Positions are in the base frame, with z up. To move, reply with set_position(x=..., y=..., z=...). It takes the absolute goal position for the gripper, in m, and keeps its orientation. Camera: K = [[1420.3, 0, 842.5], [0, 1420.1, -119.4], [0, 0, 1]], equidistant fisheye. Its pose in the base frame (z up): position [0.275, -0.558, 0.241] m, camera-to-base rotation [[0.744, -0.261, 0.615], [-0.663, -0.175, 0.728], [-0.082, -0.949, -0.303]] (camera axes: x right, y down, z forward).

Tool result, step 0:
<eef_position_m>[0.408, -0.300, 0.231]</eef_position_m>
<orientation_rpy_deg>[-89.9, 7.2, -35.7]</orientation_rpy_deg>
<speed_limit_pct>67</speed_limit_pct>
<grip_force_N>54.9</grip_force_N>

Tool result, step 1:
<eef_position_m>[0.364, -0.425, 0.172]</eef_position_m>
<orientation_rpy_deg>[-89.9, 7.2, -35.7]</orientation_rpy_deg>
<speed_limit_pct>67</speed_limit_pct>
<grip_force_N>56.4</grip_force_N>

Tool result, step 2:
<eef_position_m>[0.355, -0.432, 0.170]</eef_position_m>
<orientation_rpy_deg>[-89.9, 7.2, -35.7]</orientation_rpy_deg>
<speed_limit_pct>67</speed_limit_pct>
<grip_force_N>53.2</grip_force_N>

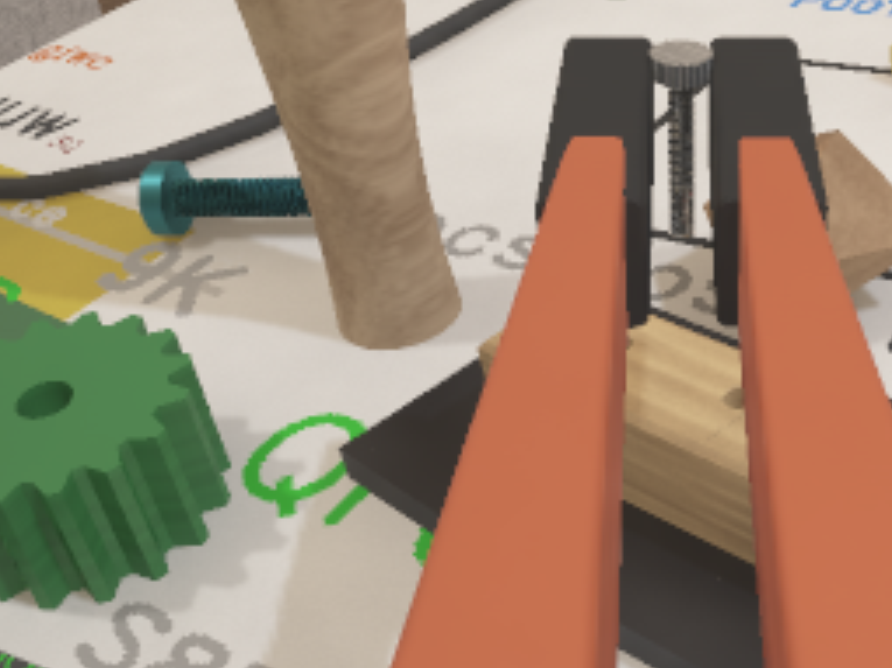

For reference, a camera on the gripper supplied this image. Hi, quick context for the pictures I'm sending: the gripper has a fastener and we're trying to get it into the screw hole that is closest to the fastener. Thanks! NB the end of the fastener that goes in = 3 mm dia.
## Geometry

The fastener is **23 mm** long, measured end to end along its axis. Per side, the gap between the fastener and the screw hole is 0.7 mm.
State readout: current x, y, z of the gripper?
[0.355, -0.432, 0.170]
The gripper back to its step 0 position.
set_position(x=0.408, y=-0.300, z=0.231)
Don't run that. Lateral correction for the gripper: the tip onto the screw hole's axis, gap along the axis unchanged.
set_position(x=0.358, y=-0.434, z=0.170)
